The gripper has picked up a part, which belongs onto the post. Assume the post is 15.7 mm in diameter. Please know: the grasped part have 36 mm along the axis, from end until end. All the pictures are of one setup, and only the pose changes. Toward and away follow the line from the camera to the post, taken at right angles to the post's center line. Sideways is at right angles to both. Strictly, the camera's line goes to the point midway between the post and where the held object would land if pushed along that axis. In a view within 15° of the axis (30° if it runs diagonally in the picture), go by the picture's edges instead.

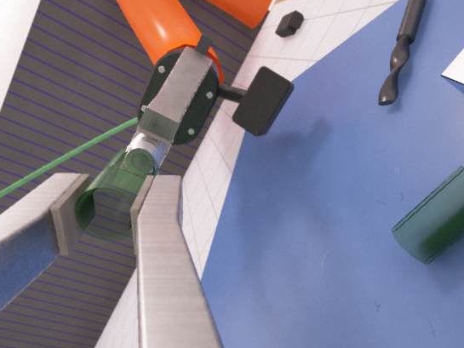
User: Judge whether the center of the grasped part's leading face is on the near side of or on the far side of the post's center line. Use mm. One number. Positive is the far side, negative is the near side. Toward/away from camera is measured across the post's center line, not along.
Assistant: -0.1
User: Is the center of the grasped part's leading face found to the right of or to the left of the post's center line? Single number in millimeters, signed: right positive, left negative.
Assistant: 0.0
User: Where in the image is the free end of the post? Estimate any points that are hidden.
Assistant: x=140, y=161
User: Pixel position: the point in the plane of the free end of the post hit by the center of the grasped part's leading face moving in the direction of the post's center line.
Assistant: x=140, y=161

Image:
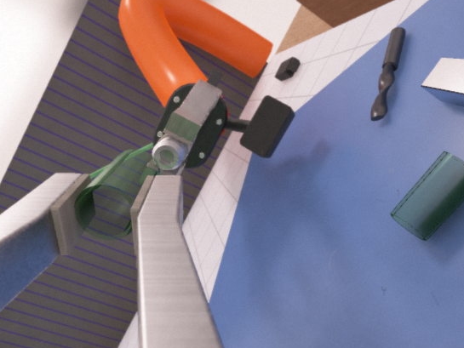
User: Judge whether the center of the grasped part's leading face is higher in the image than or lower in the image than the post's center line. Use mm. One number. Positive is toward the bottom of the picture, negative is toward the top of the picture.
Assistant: -0.1
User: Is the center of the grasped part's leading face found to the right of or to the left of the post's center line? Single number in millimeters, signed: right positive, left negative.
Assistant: -7.3
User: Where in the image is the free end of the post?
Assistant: x=166, y=157
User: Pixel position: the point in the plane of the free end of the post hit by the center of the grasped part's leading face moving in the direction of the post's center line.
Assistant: x=151, y=157

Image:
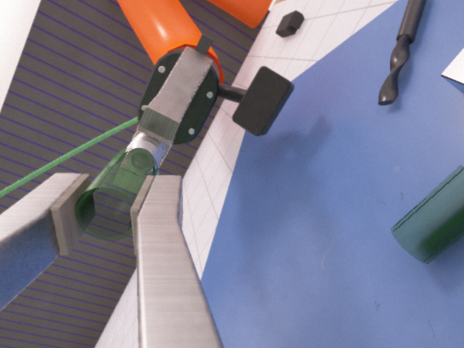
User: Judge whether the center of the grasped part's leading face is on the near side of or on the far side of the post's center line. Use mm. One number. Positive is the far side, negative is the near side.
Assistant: 0.0
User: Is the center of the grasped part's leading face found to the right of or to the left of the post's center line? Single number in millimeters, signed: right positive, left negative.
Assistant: 0.0
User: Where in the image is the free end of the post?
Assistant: x=140, y=161
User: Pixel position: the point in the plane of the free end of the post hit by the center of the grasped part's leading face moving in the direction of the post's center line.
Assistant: x=140, y=161
